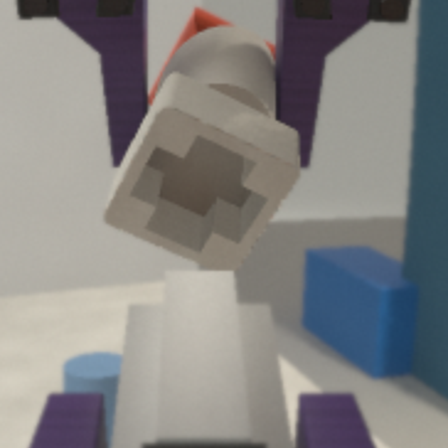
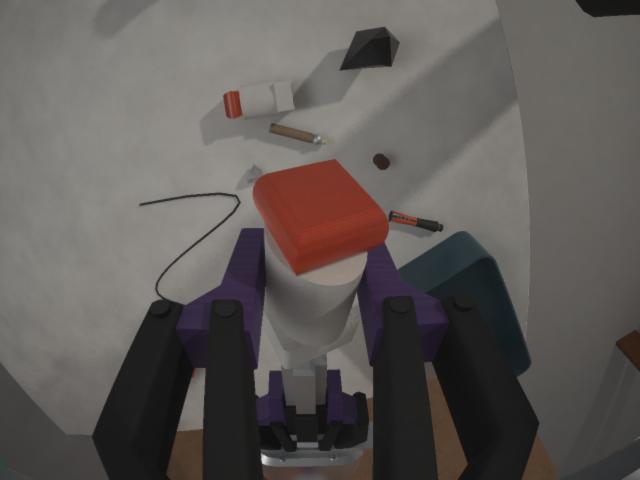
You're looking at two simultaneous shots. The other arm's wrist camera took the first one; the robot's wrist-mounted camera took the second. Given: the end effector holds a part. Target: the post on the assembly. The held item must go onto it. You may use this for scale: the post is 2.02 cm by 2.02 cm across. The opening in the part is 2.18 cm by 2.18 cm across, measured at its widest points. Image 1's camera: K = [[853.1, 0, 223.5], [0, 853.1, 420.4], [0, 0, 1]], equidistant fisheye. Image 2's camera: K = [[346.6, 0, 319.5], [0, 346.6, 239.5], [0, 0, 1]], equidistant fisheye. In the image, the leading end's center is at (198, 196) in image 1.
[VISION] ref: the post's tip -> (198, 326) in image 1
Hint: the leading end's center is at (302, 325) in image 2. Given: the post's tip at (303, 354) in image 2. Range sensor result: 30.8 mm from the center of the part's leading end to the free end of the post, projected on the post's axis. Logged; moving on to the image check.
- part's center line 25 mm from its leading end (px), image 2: (308, 284)
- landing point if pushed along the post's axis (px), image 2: (304, 370)

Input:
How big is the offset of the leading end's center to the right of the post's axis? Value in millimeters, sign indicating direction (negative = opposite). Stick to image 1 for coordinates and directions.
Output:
+0.4
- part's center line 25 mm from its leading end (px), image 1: (208, 132)
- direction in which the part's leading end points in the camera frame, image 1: [-0.05, 0.72, -0.69]
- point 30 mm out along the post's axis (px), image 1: (197, 243)

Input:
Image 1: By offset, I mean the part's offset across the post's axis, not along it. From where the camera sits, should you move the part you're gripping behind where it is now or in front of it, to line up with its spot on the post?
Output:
Behind

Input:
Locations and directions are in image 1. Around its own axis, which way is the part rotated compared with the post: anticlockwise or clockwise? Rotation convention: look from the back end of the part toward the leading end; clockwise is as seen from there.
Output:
anticlockwise

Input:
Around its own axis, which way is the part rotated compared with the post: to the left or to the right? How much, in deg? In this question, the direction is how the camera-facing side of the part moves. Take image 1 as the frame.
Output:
26 deg right
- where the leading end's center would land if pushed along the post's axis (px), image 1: (200, 272)

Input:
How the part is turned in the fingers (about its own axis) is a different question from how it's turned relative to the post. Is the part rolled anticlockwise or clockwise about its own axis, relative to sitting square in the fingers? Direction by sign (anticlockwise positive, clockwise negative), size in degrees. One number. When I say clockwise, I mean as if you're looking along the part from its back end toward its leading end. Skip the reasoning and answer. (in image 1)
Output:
+26

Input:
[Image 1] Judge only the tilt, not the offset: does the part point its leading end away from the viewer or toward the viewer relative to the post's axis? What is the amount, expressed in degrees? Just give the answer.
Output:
10 deg away

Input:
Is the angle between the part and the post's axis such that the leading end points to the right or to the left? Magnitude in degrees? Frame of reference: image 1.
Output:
5 deg left

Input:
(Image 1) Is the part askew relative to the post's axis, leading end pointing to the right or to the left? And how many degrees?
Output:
5 deg left
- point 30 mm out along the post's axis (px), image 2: (302, 308)

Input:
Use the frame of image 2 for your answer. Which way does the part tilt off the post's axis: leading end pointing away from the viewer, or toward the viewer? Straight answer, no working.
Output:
away

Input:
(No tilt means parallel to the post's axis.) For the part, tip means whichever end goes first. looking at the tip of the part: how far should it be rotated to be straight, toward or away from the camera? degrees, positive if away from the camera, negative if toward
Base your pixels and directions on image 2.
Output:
-11°
